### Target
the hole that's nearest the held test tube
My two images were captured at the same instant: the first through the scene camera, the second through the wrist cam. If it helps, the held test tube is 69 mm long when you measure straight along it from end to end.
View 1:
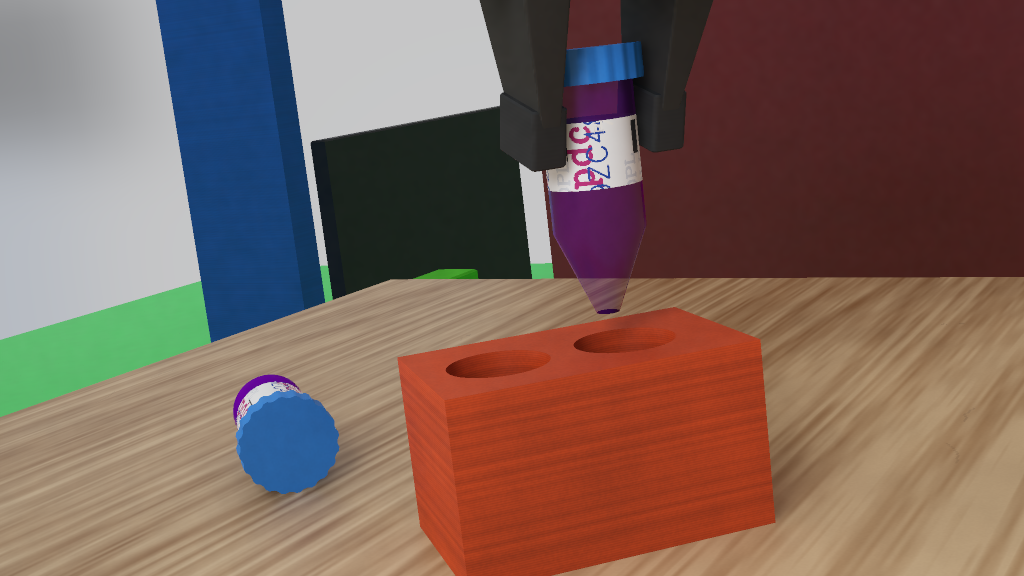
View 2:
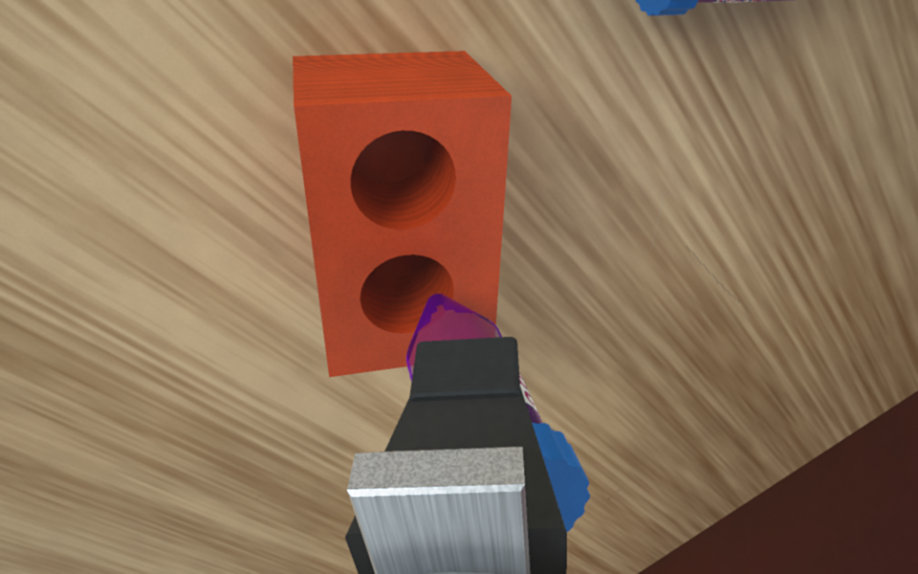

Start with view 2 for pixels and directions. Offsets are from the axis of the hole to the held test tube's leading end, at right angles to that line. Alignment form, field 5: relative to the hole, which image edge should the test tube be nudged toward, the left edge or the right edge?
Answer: Left edge
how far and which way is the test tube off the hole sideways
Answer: 7.4 mm right
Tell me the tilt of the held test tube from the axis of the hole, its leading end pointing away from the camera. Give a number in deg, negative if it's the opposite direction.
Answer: 0
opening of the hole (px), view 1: (624, 339)
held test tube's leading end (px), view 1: (608, 311)
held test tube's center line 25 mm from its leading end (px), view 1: (598, 218)
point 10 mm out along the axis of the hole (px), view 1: (620, 302)
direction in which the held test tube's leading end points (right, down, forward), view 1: [0.11, 0.98, 0.18]
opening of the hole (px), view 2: (407, 295)
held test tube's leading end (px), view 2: (437, 302)
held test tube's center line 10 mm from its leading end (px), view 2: (445, 324)
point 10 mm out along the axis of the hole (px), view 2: (413, 316)
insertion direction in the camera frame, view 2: [-0.23, -0.54, 0.81]
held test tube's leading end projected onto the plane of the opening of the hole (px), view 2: (433, 289)
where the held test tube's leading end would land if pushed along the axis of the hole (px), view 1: (610, 335)
